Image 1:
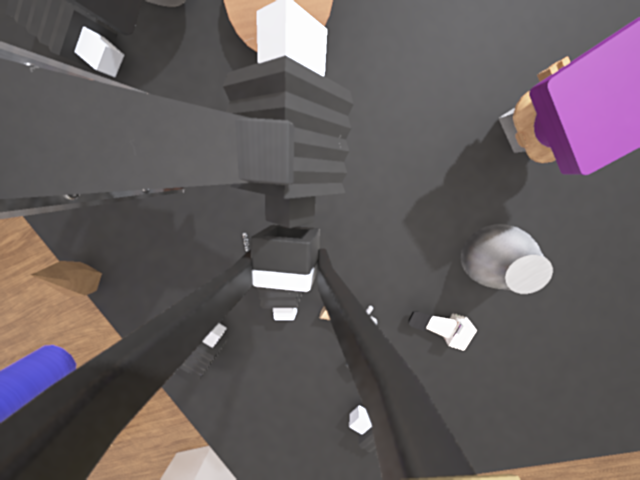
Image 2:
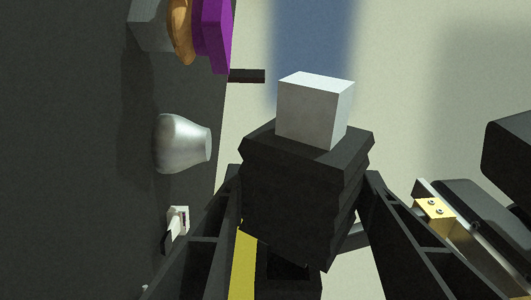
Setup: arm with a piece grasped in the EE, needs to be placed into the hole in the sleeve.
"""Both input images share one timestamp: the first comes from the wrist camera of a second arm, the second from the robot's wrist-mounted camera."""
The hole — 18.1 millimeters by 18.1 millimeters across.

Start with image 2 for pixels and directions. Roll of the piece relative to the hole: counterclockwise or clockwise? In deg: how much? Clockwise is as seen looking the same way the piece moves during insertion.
31 deg clockwise
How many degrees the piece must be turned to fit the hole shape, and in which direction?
31° counterclockwise
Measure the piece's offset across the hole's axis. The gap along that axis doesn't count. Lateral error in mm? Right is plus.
3.4 mm
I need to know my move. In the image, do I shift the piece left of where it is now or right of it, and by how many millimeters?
Left of it, 3.4 mm
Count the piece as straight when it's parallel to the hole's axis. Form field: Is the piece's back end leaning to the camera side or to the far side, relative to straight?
The back end leans 2° to the far side.
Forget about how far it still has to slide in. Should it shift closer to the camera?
Yes
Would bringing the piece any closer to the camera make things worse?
No
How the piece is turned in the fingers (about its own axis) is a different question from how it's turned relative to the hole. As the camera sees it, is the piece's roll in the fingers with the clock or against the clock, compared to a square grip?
with the clock
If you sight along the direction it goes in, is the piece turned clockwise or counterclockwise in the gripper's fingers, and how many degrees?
Clockwise, 31 degrees
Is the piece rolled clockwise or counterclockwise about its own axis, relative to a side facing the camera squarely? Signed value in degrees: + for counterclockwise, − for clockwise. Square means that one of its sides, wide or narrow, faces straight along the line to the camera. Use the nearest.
-22
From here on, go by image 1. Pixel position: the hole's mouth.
(288, 232)
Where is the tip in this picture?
(290, 221)
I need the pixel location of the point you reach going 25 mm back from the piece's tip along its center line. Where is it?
(291, 165)
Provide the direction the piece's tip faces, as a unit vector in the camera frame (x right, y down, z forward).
[-0.07, 0.94, 0.33]
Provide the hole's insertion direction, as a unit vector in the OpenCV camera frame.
[-0.05, 0.95, 0.30]
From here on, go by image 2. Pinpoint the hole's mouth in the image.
(287, 261)
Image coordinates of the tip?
(296, 248)
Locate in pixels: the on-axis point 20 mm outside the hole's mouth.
(289, 228)
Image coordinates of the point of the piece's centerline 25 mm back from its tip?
(301, 203)
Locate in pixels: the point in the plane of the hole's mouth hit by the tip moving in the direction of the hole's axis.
(295, 258)
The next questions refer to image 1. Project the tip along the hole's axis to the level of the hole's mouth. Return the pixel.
(290, 234)
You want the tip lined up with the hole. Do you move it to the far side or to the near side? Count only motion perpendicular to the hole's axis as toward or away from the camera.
Far side
